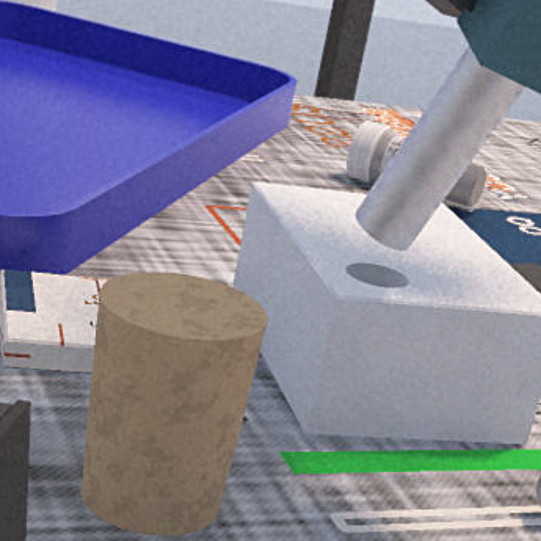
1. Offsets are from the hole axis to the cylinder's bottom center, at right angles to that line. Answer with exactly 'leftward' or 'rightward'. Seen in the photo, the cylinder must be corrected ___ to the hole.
rightward

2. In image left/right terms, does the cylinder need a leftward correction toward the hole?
No

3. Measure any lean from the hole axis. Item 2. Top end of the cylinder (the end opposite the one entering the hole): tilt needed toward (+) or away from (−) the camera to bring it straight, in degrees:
-9°

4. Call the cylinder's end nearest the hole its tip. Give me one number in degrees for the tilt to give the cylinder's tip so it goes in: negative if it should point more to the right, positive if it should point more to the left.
-20°

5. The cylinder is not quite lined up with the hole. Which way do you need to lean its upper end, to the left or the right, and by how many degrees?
To the left, 20°
